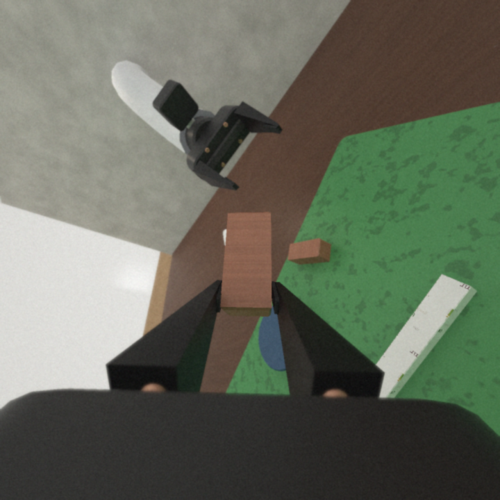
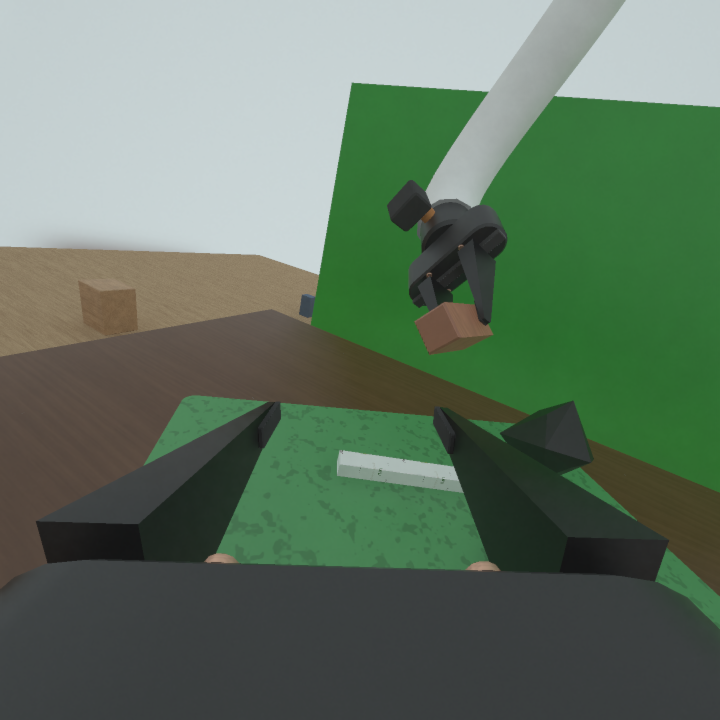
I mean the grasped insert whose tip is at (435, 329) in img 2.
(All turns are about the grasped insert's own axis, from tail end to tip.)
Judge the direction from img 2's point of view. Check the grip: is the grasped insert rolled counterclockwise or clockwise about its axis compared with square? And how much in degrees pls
Clockwise, 5 deg

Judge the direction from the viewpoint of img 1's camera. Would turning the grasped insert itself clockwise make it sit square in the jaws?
Yes

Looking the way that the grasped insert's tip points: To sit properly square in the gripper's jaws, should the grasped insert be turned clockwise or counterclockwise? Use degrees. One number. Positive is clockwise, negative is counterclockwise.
5

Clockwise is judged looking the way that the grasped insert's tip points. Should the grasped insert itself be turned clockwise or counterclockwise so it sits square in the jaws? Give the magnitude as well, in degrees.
Clockwise, 5 deg
